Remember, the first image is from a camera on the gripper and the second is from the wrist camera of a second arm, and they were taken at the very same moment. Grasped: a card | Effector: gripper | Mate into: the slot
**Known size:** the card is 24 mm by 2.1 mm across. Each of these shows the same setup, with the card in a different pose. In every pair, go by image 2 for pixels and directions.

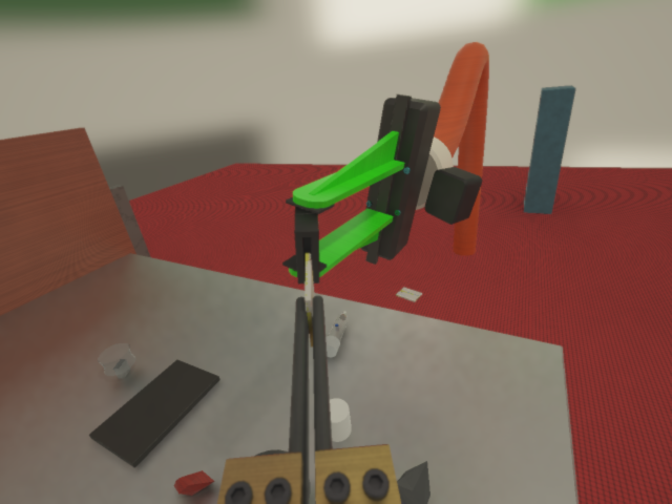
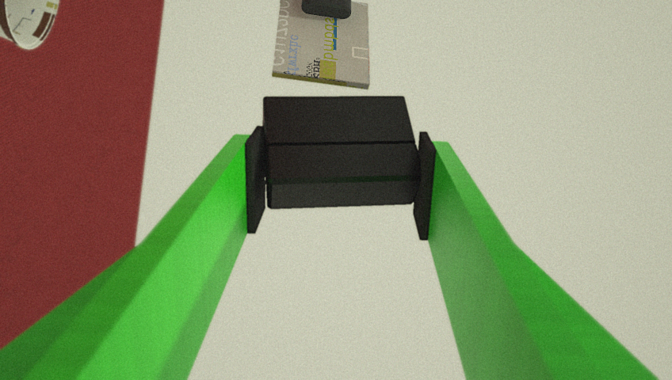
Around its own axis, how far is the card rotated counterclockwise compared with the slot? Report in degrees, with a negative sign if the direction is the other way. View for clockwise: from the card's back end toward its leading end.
3.0
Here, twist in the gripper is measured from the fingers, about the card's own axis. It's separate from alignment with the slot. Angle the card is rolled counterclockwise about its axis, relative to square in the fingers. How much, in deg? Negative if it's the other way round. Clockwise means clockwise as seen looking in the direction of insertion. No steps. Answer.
0.0
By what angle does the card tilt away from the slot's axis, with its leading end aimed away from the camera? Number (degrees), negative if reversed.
-2.3
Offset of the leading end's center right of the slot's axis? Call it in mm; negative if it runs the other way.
-2
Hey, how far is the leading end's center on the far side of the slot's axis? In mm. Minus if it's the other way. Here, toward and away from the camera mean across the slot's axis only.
-1
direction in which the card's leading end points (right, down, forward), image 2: [-0.02, 0.81, -0.58]
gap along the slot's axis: 9 mm

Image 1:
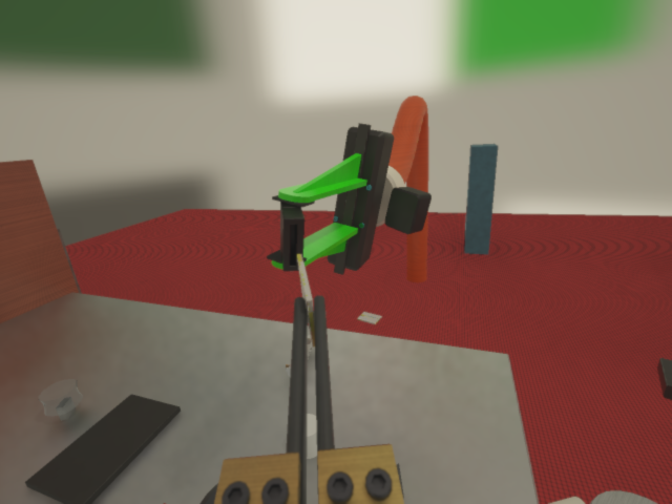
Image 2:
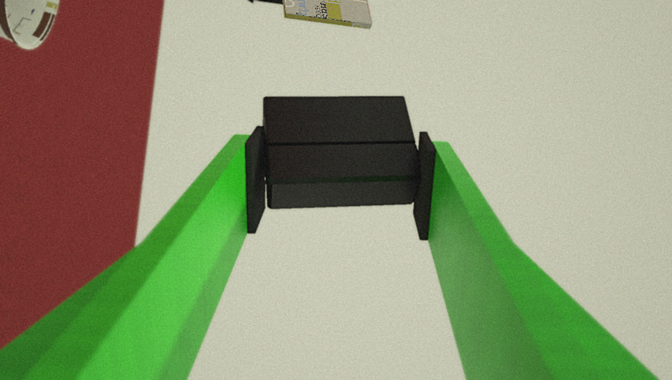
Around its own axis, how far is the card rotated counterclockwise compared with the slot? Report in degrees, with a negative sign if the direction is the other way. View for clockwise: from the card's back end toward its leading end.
7.9
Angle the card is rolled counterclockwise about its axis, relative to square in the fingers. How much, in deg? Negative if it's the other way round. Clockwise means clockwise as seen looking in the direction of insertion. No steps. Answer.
0.6
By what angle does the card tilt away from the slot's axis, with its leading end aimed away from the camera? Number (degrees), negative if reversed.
0.0
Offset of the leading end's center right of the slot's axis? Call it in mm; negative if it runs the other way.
3
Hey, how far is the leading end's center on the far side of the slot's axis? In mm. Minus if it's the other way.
0
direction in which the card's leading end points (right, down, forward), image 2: [0.11, 0.82, -0.55]
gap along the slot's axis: 32 mm

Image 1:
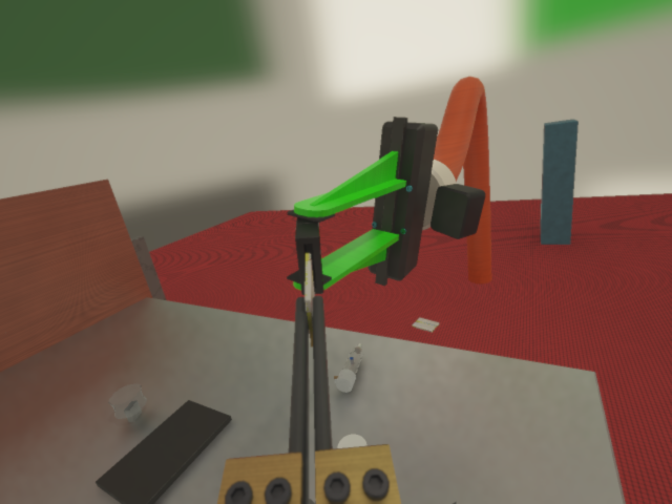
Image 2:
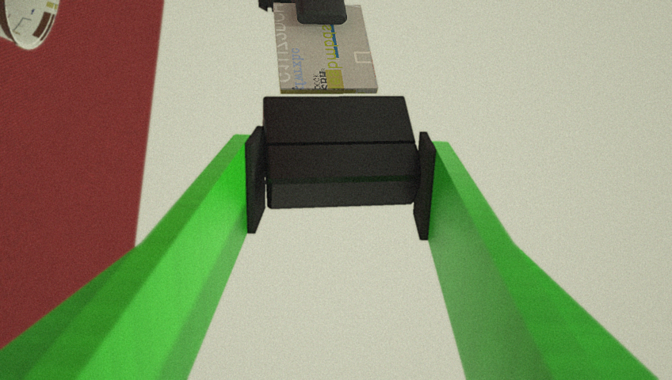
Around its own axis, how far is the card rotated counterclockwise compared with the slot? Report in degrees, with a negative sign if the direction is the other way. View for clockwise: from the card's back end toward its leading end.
0.0
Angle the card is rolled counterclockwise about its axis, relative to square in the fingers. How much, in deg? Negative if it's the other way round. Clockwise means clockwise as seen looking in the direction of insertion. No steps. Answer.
0.0
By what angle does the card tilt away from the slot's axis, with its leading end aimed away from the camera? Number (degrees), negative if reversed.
0.0
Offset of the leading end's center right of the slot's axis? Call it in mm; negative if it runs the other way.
0
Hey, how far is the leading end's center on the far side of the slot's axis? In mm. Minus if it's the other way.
0
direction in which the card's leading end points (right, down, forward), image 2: [0.11, 0.82, -0.55]
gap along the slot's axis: 6 mm

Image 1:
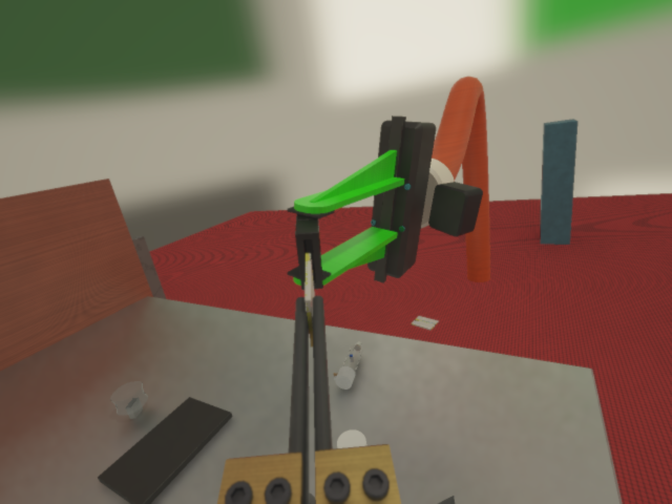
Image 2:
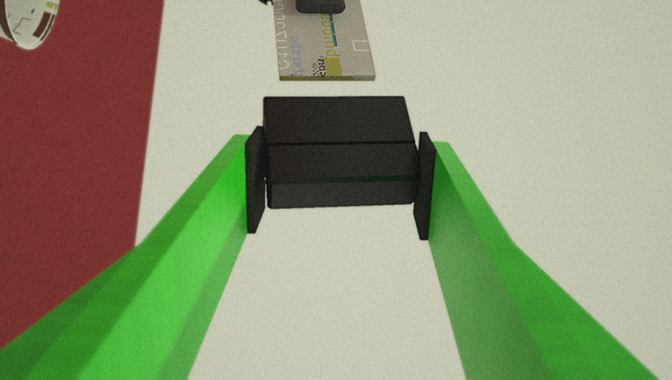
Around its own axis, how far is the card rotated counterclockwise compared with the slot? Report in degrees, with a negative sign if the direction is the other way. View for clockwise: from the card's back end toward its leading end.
0.0
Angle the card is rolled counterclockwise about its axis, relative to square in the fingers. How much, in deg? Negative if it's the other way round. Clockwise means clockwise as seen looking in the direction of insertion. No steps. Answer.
0.0
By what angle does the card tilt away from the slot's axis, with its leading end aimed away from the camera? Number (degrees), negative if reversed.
0.0
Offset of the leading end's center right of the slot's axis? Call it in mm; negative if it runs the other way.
0
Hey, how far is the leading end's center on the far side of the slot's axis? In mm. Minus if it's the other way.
0
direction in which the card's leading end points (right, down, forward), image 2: [0.11, 0.82, -0.55]
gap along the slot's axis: 11 mm

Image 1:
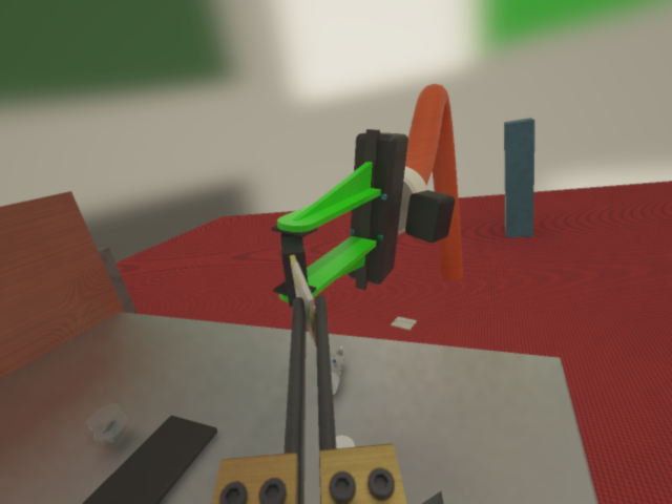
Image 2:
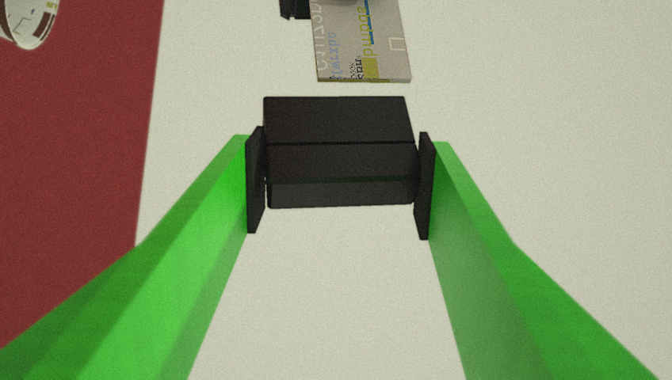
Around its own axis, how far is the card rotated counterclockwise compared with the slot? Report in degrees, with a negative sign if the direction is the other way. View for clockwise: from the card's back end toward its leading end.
1.3
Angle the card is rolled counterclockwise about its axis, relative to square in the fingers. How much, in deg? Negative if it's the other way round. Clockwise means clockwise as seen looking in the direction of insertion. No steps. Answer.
1.3
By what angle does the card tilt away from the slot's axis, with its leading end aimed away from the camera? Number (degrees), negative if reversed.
9.0
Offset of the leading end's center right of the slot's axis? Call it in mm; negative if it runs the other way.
9
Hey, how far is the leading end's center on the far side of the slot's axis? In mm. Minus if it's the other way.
3
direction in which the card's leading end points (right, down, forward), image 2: [0.10, 0.91, -0.41]
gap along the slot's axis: 10 mm
